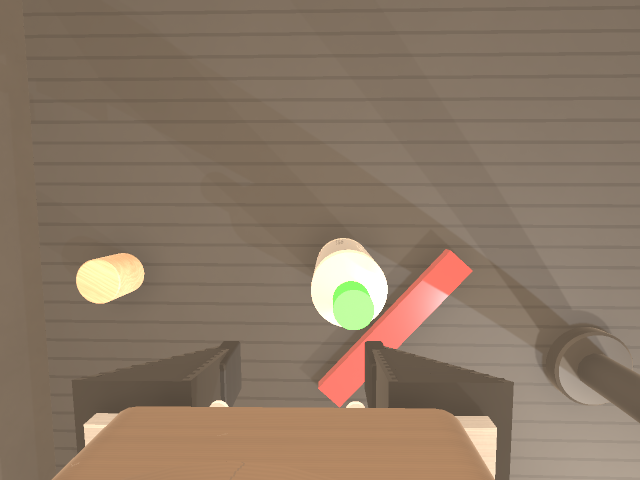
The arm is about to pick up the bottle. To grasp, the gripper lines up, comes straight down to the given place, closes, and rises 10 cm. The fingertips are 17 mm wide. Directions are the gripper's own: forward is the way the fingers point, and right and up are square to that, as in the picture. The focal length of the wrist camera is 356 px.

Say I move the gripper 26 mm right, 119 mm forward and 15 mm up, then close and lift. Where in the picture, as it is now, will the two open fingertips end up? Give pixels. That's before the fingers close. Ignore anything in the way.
(317, 271) and (384, 271)

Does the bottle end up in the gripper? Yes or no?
No

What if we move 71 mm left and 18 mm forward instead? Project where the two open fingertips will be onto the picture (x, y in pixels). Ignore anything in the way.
(94, 346) and (200, 346)

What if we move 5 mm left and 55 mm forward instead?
(257, 320) and (345, 320)

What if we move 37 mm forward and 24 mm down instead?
(260, 378) and (356, 379)

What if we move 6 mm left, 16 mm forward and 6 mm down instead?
(238, 361) and (347, 361)
